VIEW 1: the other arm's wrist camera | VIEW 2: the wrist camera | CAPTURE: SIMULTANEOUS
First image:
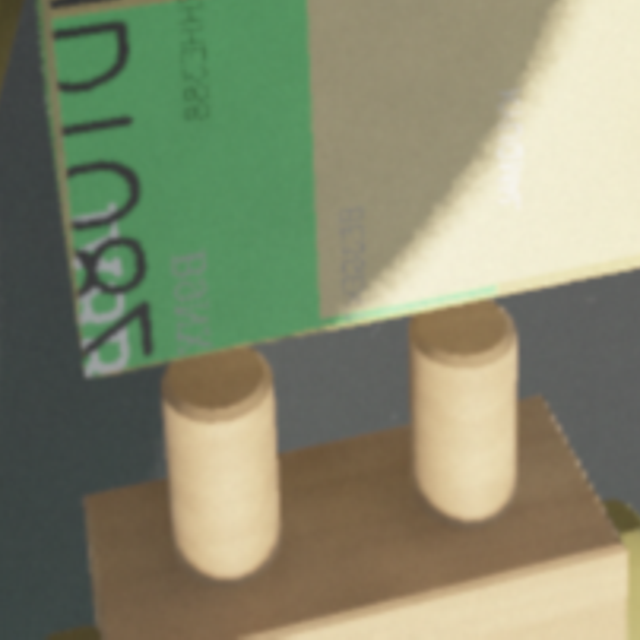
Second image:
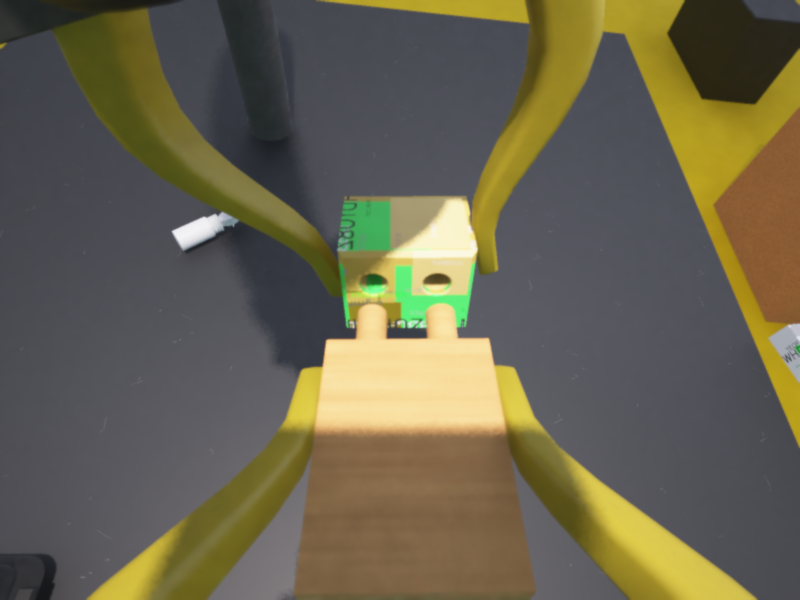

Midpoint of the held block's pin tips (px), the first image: (341, 348)
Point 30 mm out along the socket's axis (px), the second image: (407, 373)
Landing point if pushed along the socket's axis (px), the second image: (405, 284)
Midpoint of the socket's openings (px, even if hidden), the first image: (335, 219)
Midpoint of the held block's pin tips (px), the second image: (406, 312)
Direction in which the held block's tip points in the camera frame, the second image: [-0.01, -0.71, 0.70]
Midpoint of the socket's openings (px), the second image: (405, 284)
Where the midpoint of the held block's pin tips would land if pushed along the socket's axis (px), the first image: (336, 219)
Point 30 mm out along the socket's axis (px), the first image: (348, 567)
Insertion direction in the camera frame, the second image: [-0.01, -0.71, 0.70]
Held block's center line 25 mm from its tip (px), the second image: (408, 394)
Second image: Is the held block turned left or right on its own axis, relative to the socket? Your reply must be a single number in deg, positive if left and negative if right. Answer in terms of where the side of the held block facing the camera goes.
0
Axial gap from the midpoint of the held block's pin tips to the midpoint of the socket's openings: 10.5 mm
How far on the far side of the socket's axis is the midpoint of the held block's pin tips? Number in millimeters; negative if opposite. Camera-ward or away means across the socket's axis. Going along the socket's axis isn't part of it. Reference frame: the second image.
0.0
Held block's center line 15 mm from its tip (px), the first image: (347, 519)
